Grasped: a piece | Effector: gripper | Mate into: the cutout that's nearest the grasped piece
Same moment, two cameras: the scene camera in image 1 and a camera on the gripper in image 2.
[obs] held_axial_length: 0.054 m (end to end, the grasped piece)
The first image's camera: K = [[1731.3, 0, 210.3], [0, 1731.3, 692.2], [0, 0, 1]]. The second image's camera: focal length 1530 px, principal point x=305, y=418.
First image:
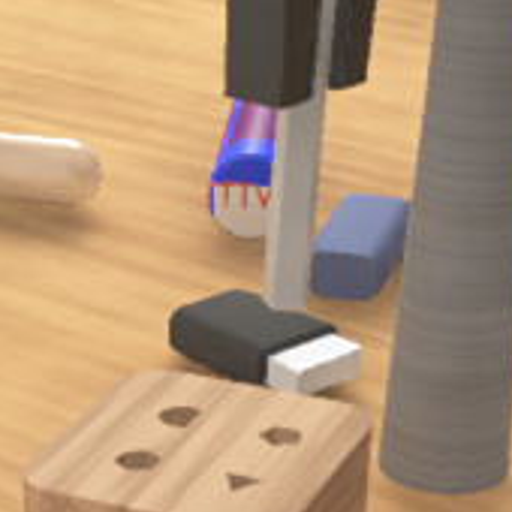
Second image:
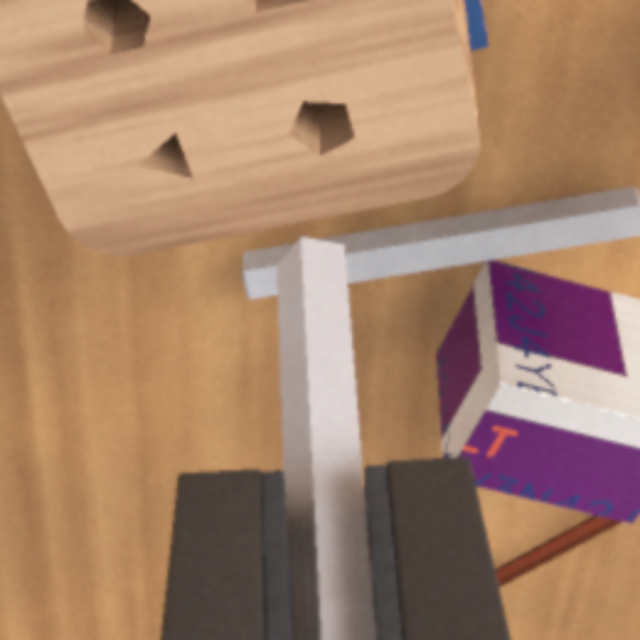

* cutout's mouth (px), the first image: x=281, y=436
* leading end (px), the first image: x=285, y=305
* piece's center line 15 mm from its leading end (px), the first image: x=293, y=204
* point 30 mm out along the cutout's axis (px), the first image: x=289, y=247
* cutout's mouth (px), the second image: x=322, y=126
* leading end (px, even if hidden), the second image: x=314, y=260
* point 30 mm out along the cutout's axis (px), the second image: x=320, y=320
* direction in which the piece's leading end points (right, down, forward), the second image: [-0.04, -0.73, 0.69]
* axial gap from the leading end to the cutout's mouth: 21.4 mm
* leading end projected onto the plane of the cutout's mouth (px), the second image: x=316, y=128
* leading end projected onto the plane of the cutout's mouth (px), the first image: x=279, y=437
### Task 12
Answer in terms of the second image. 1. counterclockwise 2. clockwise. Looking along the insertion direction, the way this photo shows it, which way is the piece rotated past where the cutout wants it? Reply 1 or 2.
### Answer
2
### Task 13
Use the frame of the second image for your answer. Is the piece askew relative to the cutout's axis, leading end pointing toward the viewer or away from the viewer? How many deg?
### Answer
toward, 1°
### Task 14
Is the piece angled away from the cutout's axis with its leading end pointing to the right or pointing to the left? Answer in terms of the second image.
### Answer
left
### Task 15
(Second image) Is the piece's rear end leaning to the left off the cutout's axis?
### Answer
no
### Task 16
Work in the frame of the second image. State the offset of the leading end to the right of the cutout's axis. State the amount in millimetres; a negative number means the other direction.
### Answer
-0.7
